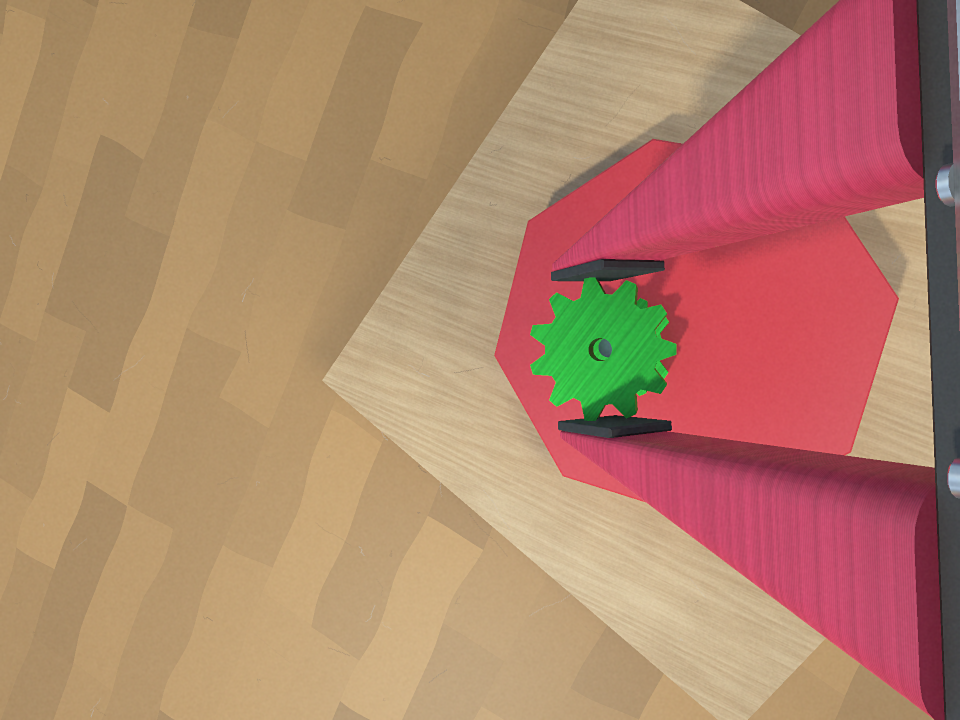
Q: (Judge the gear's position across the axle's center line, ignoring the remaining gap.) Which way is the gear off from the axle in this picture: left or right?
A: left

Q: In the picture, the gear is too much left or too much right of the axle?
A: Too much left
